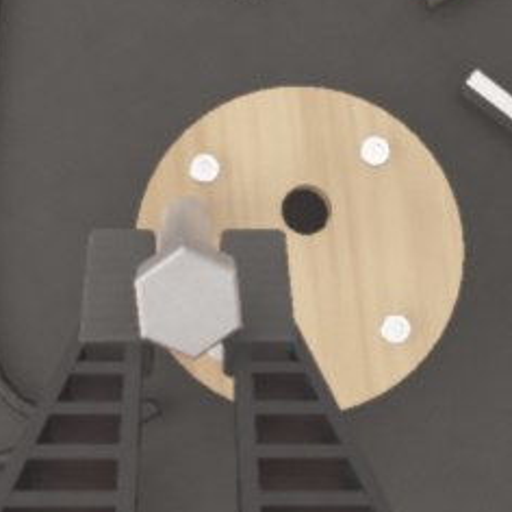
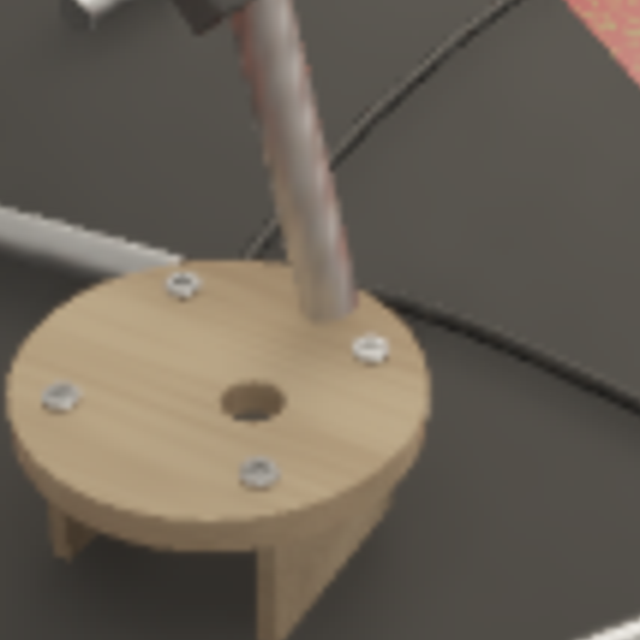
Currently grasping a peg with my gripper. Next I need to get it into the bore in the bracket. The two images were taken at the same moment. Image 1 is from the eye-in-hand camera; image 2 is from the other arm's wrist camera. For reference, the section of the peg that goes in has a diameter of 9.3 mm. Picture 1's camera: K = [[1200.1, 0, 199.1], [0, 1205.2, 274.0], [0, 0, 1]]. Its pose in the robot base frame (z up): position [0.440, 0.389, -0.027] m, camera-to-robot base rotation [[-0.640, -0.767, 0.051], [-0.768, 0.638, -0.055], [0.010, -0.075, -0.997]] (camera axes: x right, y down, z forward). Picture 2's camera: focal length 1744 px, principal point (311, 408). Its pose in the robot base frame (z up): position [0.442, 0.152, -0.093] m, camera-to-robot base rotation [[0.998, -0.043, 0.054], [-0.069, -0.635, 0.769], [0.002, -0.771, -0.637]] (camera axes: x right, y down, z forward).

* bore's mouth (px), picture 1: (306, 209)
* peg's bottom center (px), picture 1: (186, 220)
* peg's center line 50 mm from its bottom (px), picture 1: (187, 266)
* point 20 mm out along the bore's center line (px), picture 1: (317, 195)
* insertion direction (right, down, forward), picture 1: [-0.01, 0.07, 1.00]
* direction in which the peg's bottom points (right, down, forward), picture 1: [-0.02, -0.18, 0.98]
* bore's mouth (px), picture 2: (252, 401)
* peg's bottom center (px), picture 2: (330, 307)
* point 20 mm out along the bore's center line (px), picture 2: (250, 292)
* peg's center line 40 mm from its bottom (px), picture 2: (274, 69)
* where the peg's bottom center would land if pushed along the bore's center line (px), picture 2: (330, 320)
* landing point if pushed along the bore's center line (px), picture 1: (186, 221)
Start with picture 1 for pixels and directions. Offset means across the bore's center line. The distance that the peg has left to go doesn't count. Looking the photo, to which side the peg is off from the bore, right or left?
Left
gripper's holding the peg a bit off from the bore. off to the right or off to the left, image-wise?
to the left
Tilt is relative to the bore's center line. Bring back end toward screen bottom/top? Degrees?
Toward screen top, 15°
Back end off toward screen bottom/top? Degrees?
Toward screen bottom, 15°
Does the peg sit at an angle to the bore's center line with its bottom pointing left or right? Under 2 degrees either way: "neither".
neither
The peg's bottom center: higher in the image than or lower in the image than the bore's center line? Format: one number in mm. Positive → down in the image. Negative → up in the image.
2.3
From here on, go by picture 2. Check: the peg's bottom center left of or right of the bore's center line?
right
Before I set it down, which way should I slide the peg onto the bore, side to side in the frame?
Left
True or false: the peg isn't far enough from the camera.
False
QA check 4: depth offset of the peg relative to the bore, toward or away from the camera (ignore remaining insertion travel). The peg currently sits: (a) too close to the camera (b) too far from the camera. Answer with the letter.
b
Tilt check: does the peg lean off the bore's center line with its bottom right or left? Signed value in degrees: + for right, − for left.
12
